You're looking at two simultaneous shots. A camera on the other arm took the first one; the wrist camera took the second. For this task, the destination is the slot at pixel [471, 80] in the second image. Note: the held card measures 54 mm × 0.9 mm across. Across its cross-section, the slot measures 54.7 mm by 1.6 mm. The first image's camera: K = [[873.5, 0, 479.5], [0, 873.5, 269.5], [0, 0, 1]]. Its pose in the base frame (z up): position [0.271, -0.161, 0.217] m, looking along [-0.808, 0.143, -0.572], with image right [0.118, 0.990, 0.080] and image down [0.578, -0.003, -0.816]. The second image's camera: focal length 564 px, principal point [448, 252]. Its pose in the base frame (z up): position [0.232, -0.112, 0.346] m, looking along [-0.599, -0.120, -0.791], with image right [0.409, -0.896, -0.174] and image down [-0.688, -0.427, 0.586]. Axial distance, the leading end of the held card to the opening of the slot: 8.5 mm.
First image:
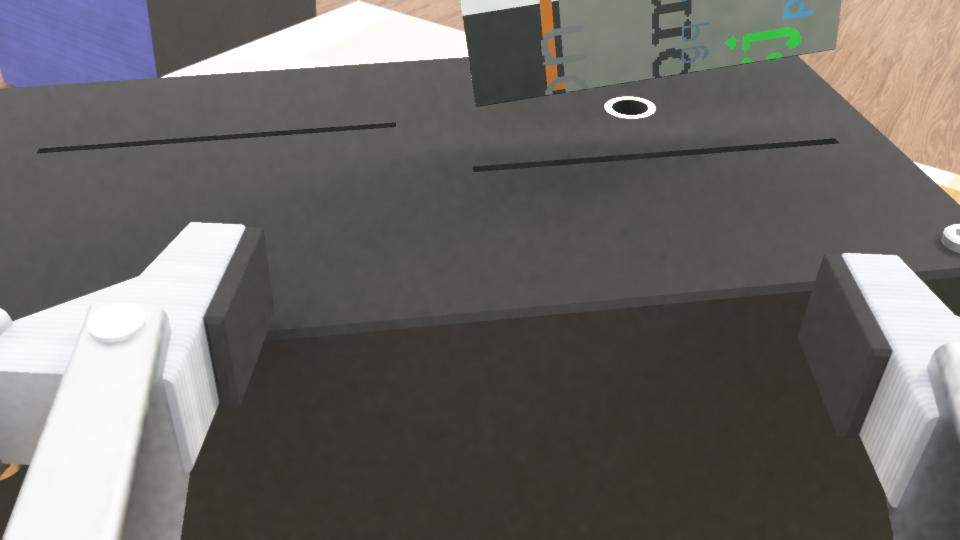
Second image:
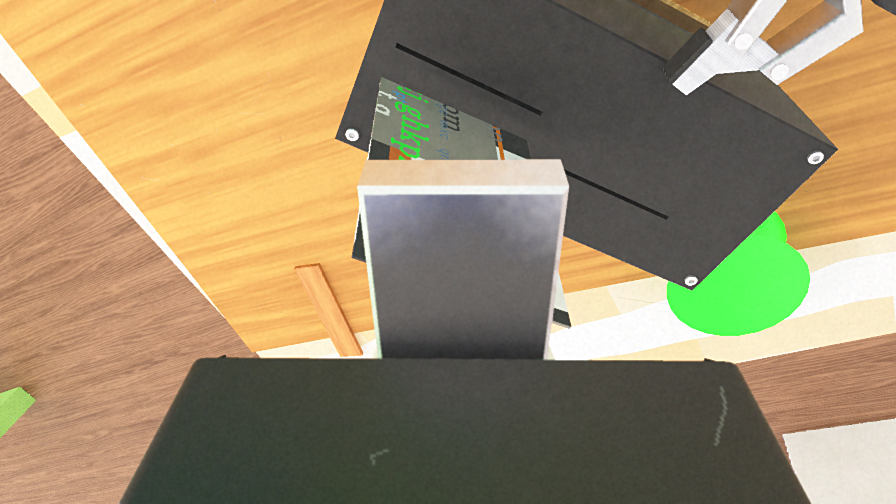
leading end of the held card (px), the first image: [654, 77]
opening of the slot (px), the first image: [658, 154]
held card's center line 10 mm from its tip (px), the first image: [654, 12]
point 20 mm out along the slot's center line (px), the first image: [672, 21]
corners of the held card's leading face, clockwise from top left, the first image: [484, 103], [824, 49], [826, 51], [485, 106]
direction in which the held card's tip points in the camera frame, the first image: [0.13, 0.80, 0.59]
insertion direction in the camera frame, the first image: [0.02, 0.81, 0.58]
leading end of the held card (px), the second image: [456, 110]
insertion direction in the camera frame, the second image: [0.08, -0.63, 0.77]
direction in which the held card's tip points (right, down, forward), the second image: [-0.02, -0.66, 0.75]
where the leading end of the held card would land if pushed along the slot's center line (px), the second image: [458, 100]
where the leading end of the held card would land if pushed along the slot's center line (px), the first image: [649, 129]

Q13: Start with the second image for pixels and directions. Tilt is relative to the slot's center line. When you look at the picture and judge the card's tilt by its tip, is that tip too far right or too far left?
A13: The tip is too far left.

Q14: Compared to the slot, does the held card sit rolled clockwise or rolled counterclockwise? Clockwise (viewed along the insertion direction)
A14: clockwise

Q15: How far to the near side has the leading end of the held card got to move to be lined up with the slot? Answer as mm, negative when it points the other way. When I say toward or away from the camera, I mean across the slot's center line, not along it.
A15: 7.5

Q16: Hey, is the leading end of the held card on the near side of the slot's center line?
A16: no

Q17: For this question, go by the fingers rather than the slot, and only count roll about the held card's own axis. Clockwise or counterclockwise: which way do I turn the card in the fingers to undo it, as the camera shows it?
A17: counterclockwise

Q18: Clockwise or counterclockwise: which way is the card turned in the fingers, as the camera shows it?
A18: clockwise

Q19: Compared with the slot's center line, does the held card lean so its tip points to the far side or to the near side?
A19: near side

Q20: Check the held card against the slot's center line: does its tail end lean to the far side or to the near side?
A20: far side

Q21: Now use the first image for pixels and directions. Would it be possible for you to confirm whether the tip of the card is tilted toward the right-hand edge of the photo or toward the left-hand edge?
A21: It is tilted toward the right-hand edge.

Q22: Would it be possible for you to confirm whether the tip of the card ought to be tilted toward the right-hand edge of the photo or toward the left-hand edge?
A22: It ought to be tilted toward the left-hand edge.
